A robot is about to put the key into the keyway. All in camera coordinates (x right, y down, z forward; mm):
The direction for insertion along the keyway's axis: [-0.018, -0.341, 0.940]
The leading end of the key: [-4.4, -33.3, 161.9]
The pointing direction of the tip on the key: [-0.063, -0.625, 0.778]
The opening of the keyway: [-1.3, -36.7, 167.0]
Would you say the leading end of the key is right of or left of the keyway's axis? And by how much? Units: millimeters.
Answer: 3 mm left
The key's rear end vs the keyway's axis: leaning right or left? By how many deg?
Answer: 3° right
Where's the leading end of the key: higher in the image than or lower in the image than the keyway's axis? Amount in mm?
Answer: 1 mm lower
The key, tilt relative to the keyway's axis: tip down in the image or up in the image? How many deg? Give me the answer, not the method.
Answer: 19° up
